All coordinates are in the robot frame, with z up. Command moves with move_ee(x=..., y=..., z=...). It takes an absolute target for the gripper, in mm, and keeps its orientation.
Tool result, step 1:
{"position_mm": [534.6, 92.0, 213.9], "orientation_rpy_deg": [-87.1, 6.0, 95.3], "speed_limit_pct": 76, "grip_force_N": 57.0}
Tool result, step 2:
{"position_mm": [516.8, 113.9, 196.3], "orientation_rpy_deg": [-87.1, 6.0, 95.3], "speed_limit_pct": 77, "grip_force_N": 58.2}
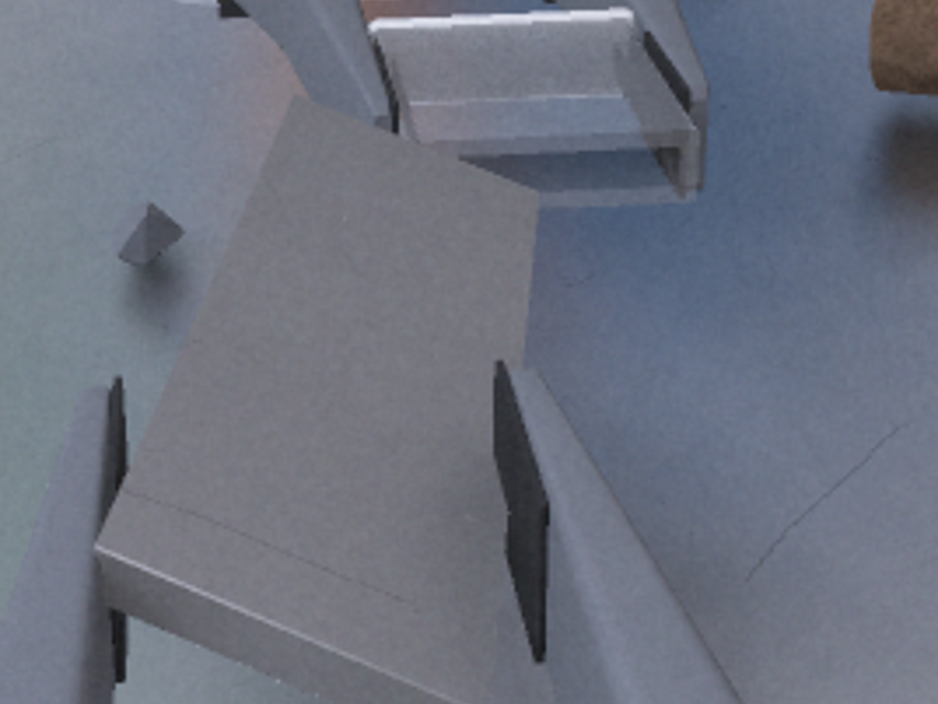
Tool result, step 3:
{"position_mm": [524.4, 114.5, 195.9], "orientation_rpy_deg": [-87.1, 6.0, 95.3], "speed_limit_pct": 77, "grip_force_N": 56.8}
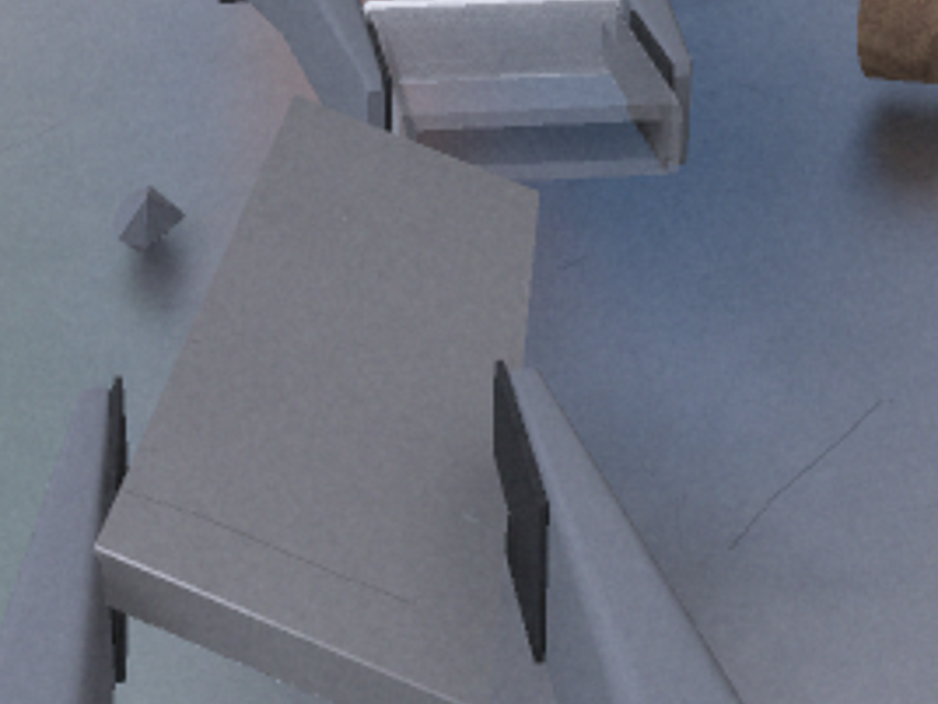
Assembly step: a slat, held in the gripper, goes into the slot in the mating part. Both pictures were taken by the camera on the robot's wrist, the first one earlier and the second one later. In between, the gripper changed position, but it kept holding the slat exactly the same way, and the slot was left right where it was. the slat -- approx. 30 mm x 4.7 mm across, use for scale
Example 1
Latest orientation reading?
[-87.1, 6.0, 95.3]
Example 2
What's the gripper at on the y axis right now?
114.5
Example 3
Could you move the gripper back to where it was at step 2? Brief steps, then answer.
Now at [524.4, 114.5, 195.9]
Move by [-7.6, -0.6, 0.4]
x: 524.4 - 7.6 = 516.8
y: 114.5 - 0.6 = 113.9
z: 195.9 + 0.4 = 196.3
Answer: move_ee(x=516.8, y=113.9, z=196.3)
